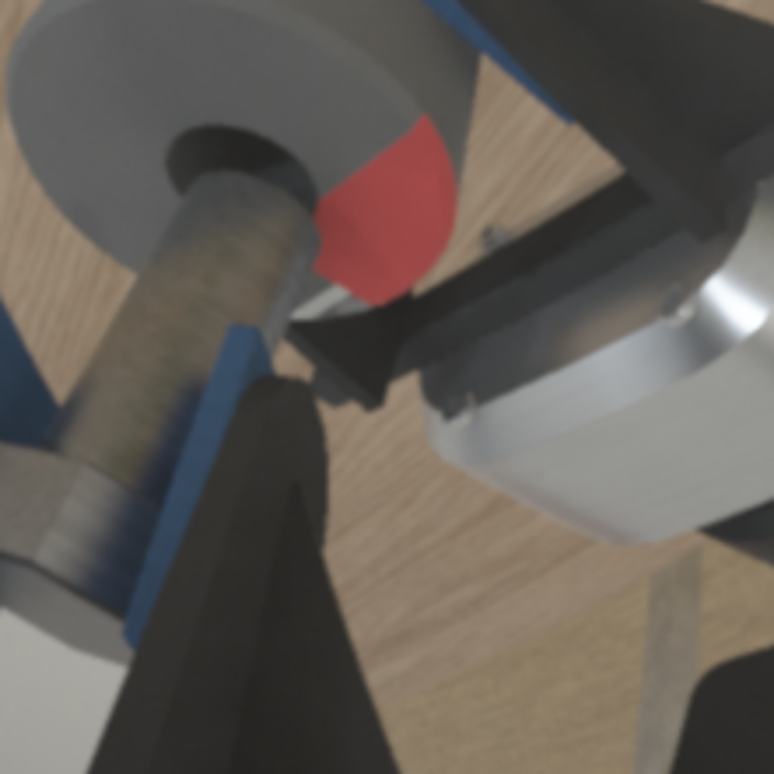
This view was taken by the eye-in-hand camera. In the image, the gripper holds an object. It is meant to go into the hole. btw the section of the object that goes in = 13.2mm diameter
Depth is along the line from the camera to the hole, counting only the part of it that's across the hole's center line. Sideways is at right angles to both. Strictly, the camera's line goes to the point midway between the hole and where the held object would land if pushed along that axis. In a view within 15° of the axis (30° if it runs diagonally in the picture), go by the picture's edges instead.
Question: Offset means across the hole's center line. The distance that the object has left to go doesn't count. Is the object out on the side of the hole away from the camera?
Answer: Yes
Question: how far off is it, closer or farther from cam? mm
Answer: farther, 1 mm
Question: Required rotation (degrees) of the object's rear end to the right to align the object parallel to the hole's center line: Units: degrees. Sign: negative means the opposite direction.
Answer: 6
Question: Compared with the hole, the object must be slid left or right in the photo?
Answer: Left
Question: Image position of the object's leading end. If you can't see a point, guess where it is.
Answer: x=256, y=216
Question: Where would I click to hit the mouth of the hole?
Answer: x=240, y=183
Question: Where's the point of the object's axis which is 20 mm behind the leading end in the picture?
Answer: x=169, y=386
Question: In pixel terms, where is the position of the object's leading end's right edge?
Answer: x=314, y=244
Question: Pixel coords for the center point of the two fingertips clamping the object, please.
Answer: x=144, y=382
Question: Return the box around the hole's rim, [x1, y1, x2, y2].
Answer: [165, 124, 318, 236]
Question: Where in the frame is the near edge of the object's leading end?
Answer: x=270, y=181
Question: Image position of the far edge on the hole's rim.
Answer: x=225, y=228
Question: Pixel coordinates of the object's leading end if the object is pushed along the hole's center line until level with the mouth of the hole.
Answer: x=263, y=198
